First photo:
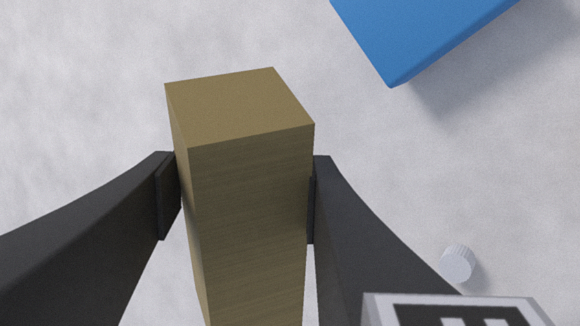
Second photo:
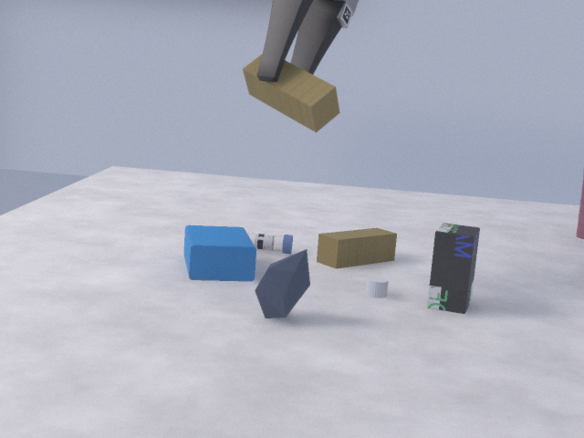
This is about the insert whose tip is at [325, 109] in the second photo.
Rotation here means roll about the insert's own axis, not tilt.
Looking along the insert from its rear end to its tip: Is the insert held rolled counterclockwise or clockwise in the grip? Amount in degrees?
21 degrees counterclockwise
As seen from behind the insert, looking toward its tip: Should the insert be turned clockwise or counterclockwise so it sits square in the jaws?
Clockwise
